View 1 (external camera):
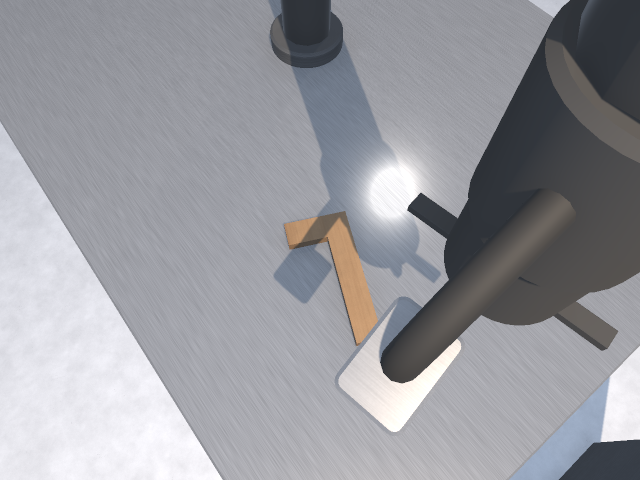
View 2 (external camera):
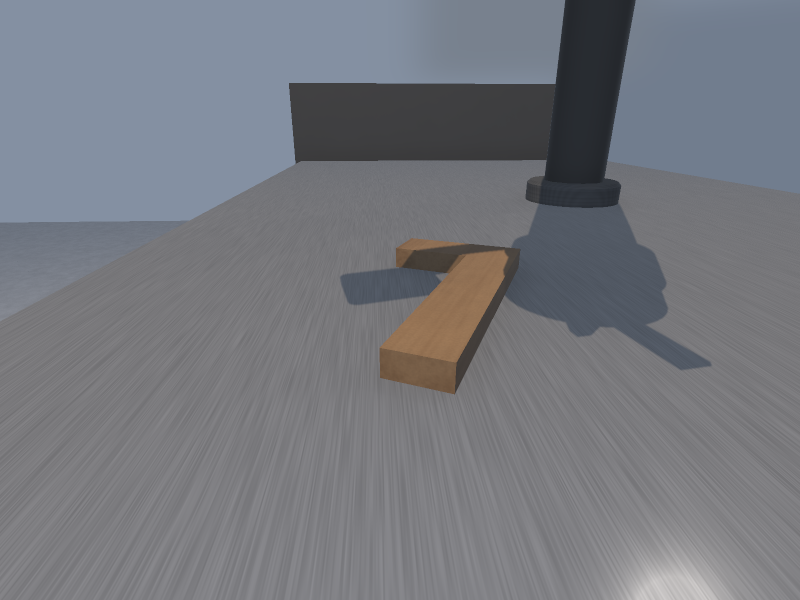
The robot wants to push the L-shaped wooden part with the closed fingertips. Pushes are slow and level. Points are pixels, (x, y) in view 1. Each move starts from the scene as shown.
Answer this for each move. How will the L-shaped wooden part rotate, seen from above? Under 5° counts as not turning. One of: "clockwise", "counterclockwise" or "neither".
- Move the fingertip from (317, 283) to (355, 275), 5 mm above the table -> counterclockwise
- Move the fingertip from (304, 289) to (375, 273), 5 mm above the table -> counterclockwise
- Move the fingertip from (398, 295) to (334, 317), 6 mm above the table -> clockwise
